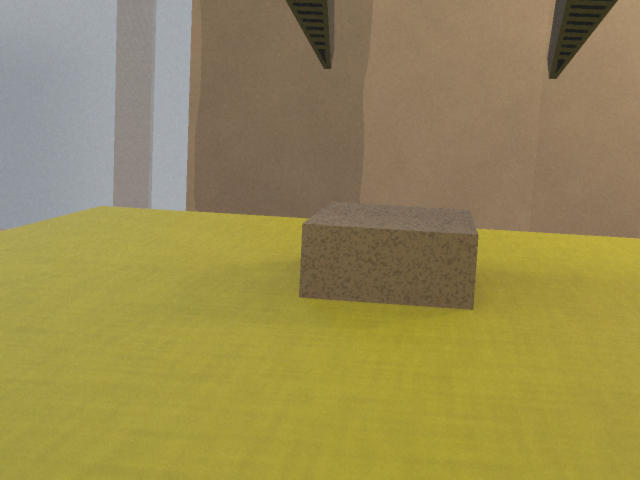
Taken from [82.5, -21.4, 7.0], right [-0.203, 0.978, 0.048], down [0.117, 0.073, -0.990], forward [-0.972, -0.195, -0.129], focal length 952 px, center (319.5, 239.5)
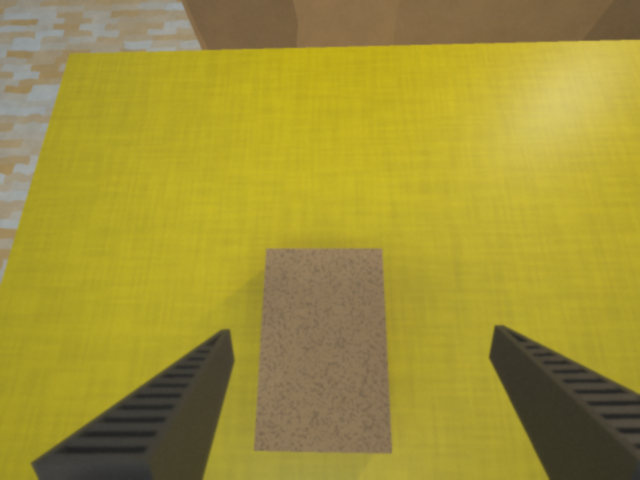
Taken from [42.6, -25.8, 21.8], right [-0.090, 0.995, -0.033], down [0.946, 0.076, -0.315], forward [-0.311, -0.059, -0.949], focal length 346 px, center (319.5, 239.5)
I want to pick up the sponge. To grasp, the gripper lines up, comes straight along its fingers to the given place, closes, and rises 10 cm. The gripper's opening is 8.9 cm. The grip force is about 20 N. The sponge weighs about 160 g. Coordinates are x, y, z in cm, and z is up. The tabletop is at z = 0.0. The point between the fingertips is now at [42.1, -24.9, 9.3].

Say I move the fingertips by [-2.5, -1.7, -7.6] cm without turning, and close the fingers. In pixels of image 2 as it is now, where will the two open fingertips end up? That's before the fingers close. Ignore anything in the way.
[246, 301] and [400, 298]

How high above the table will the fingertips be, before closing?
1.7 cm

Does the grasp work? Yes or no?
Yes

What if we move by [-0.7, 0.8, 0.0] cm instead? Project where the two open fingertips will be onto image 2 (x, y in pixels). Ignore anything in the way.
[258, 325] and [513, 321]
